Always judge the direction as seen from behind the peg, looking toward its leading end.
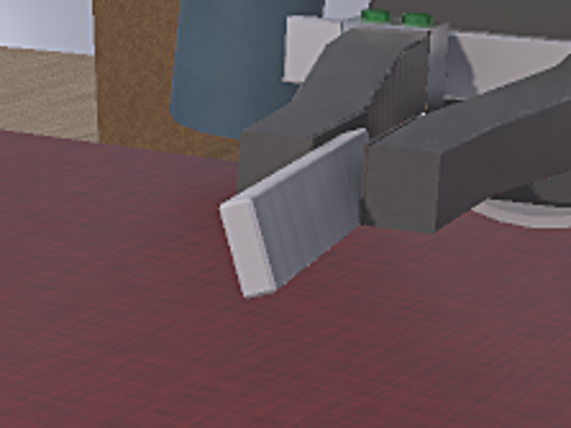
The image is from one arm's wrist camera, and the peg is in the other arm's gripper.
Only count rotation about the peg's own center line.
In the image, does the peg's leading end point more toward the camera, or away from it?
toward

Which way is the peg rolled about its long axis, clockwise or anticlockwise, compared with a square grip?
clockwise

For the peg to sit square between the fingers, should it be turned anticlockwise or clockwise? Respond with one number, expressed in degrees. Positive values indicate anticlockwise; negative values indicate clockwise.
19
